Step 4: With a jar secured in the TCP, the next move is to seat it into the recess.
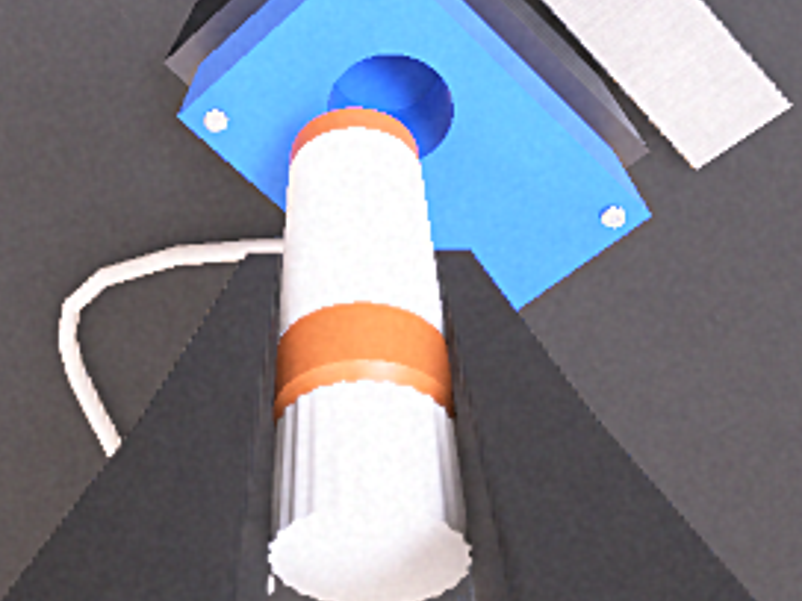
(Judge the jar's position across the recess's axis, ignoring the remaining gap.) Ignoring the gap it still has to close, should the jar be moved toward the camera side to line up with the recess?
Yes

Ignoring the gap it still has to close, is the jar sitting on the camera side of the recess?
No

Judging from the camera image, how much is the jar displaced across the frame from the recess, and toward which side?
7.2 mm toward the left

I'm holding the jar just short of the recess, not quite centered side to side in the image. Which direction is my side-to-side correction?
Rightward.

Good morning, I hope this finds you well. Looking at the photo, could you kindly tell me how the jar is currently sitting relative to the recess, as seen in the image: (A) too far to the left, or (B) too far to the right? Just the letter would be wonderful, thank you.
A

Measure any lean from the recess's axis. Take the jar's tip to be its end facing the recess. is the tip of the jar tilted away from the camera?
no
